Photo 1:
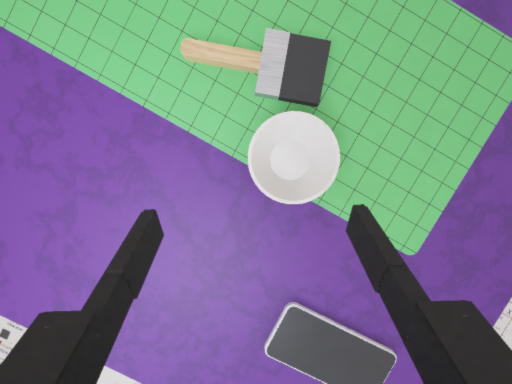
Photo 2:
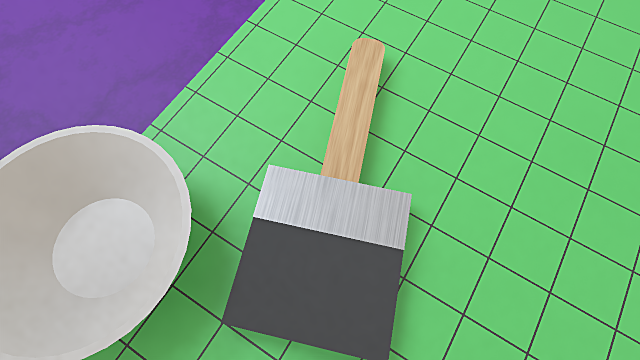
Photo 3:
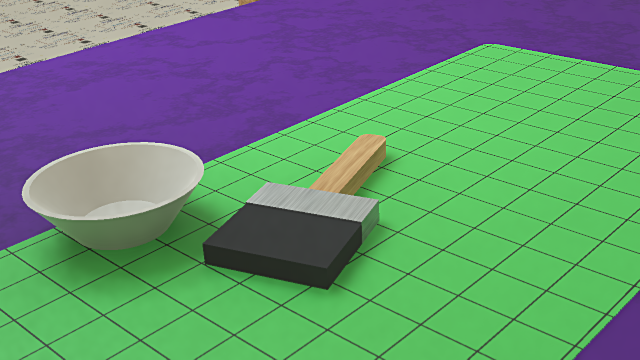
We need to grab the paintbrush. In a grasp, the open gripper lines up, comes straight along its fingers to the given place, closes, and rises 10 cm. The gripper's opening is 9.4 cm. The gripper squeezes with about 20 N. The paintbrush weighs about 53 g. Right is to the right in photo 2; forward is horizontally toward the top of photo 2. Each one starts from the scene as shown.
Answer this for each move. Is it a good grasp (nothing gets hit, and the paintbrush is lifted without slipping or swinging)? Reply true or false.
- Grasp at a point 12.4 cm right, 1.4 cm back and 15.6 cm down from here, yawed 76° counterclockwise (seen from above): false
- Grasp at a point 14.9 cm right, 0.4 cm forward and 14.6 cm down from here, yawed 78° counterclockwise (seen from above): true
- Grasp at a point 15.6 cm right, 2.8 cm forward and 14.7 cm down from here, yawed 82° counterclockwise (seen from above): true
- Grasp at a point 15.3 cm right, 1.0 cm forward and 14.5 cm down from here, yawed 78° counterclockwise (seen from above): true
